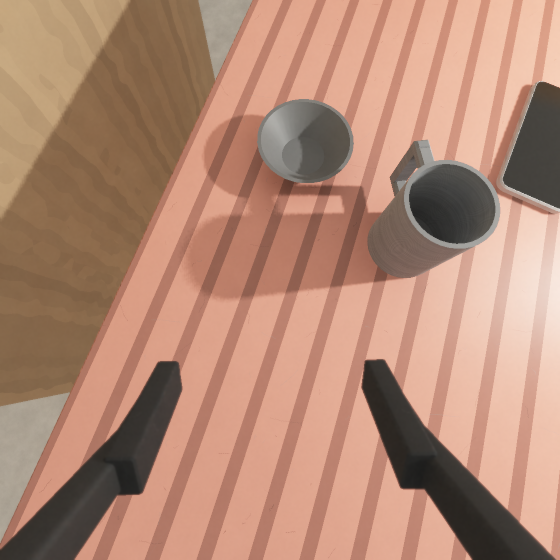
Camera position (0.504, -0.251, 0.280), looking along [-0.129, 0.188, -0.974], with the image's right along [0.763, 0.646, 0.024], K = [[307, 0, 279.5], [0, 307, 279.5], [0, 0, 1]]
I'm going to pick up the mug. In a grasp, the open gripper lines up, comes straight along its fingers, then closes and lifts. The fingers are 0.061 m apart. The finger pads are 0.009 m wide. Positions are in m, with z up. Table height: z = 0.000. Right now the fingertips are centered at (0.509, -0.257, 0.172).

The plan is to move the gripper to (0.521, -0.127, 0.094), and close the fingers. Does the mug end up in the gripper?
No
